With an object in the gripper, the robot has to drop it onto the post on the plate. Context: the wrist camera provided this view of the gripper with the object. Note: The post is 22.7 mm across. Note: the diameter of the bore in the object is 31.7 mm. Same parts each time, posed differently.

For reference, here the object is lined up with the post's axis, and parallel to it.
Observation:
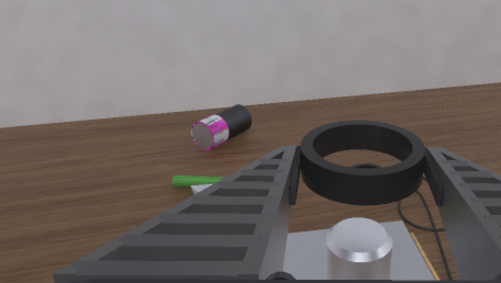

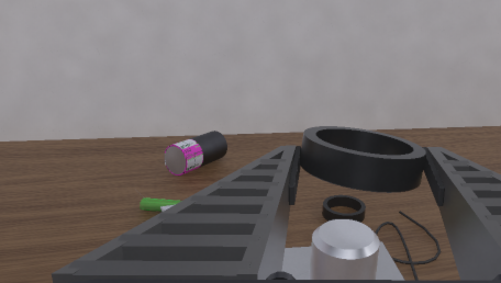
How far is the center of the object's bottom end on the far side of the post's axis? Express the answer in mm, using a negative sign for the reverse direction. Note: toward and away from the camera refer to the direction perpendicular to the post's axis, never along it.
-1
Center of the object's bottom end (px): (359, 170)
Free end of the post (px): (346, 233)
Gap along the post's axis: 23 mm

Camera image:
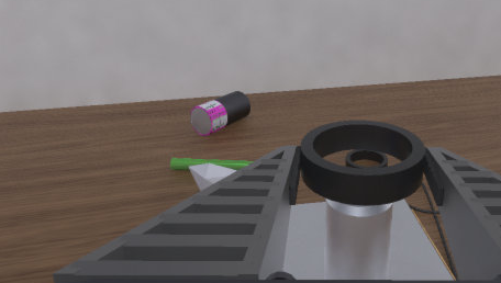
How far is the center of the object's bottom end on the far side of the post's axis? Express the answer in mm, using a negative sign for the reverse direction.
-3
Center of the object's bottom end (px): (361, 171)
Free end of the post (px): (359, 191)
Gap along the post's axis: 9 mm

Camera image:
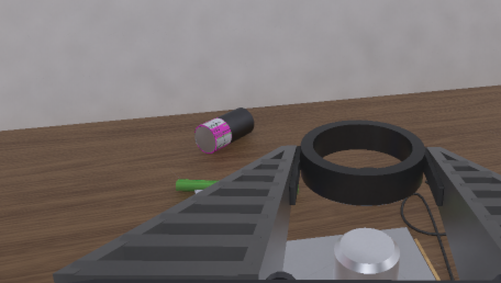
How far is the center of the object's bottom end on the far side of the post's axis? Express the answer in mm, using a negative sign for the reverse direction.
0
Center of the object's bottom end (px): (361, 171)
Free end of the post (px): (367, 244)
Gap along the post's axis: 28 mm
